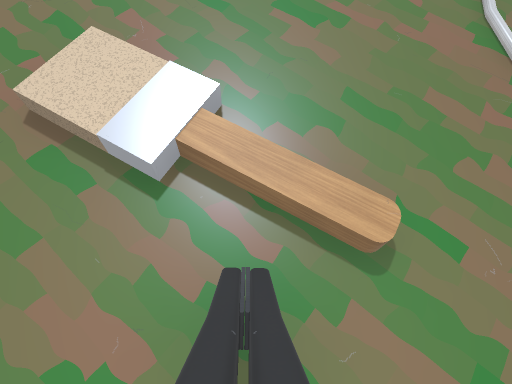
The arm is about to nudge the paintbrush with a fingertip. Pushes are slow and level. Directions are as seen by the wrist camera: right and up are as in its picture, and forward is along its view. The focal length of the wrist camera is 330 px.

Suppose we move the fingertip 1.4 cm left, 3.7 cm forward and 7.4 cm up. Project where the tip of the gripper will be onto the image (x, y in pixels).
[216, 91]

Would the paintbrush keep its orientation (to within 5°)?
No
